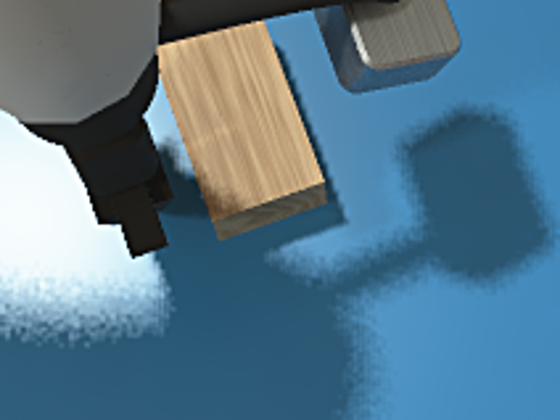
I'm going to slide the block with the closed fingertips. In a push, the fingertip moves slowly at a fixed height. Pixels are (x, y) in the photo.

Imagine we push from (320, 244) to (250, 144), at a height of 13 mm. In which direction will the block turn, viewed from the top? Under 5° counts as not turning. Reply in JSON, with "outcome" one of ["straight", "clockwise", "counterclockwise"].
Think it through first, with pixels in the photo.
In the photo, it goes mostly up.
The center of mass is at (238, 125).
The push's line passes through the center of mass.
Pushing up, through the center of mass, slides it with almost no turn.
Answer: {"outcome": "straight"}
